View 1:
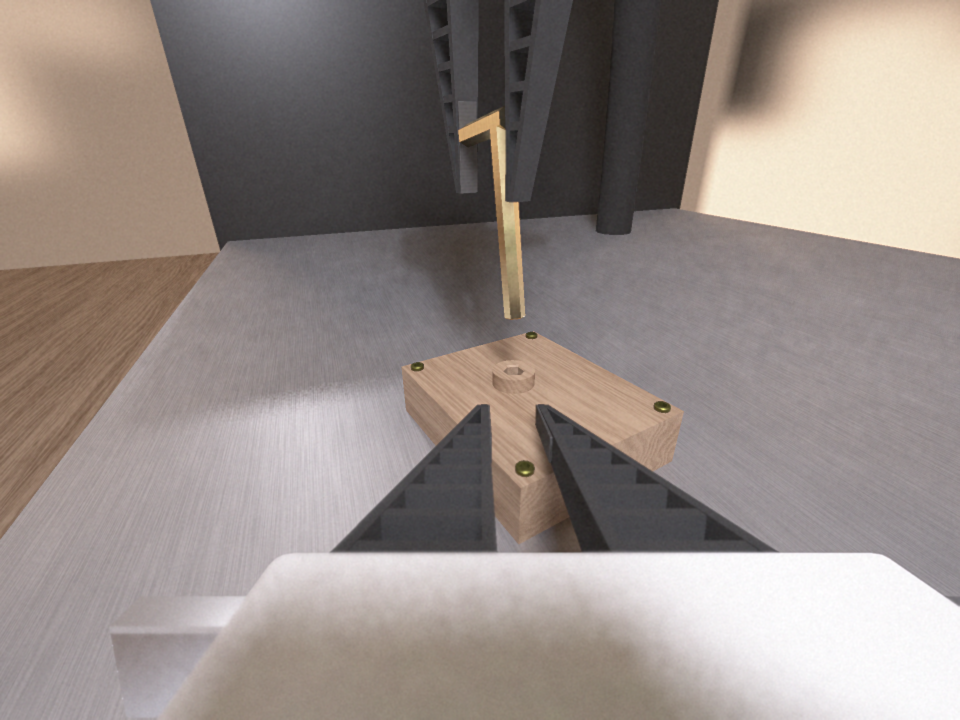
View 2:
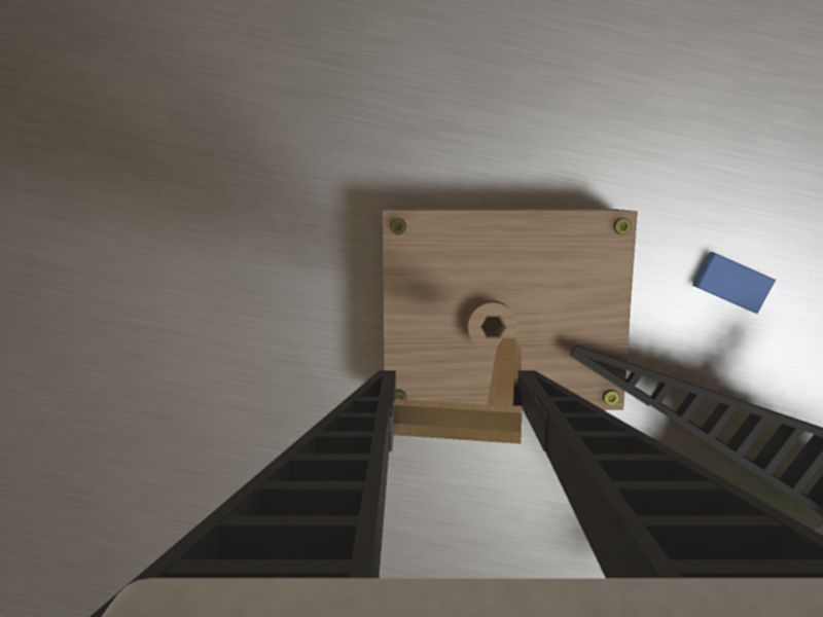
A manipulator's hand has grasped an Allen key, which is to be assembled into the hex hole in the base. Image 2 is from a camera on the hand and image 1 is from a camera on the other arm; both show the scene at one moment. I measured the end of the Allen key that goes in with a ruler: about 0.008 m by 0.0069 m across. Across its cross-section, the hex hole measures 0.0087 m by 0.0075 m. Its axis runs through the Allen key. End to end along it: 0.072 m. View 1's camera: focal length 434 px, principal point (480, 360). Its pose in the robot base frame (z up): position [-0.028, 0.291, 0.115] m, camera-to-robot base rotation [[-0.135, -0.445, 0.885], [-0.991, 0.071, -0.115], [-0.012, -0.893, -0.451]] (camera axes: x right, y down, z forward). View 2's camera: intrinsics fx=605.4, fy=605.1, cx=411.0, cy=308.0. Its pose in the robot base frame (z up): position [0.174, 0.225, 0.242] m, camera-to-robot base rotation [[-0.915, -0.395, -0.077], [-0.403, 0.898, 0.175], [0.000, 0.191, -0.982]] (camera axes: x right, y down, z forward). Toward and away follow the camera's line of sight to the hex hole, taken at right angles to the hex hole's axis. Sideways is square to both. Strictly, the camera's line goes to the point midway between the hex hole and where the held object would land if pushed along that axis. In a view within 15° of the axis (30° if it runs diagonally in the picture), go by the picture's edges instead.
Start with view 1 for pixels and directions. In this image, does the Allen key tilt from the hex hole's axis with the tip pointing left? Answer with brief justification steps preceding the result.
Tip at (515, 317)
50 mm back along its center line: (505, 177)
If it were straight, that would be at (518, 176)
The difference has a component of 13.9 px left
At about 2.95 px/mm, that's 13.9 / 2.95 = 4.7 mm
Its back end leans asin(4.7 / 50) = 5° that way, so its tip points right
Answer: no
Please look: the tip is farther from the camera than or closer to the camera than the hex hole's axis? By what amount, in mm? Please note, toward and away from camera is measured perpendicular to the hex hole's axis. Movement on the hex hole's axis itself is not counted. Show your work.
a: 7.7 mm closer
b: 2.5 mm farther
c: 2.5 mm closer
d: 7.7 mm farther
View 1: tip at (515, 317), hex hole at (513, 369)
View 2: tip at (509, 348), hex hole at (492, 326)
Let g be the gap along the axis, d the offset away from view 1's camera, and s the offset to the right in view 1
s ≈ 0.0 mm
In view 1 it looks 19.9 mm out along the axis: 0.88 g + 0.47 d = 19.9
In view 2 it looks 8.5 mm out along the axis: 0.26 g - 0.89 d - 0.37 s = 8.5
Solving: g = 24.0 mm, d = -2.5 mm
Answer: c
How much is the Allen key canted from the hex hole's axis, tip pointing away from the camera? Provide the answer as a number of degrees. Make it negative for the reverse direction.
-9
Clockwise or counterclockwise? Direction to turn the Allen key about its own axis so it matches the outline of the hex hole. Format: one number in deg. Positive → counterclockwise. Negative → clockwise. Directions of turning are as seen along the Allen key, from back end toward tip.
0
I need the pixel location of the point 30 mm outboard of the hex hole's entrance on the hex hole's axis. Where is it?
(515, 300)
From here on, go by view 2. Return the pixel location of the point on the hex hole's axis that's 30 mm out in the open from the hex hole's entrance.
(505, 348)
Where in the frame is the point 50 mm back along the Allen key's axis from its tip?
(504, 397)
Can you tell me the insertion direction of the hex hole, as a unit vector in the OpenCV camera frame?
[0.00, -0.19, 0.98]
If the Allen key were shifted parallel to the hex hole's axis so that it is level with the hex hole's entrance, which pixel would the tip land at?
(498, 331)
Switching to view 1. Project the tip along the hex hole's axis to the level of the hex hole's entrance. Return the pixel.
(513, 372)
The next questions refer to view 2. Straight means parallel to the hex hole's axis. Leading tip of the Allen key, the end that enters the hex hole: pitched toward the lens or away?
Away
